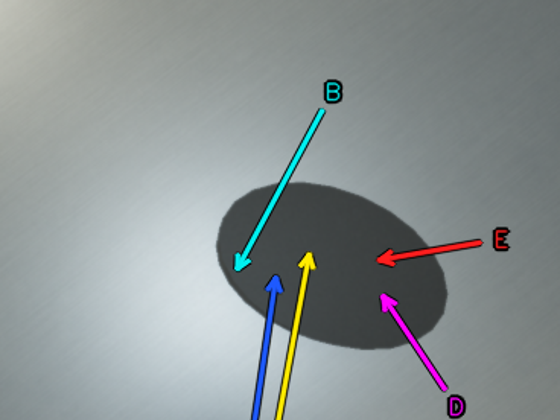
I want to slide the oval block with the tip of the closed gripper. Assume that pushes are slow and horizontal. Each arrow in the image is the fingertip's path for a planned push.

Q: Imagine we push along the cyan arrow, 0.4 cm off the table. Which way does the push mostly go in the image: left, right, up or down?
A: down

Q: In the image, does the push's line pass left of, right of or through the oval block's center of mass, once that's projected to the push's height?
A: Left of it

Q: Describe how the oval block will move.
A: It slides, and turns counterclockwise by about 45° (seen from above).
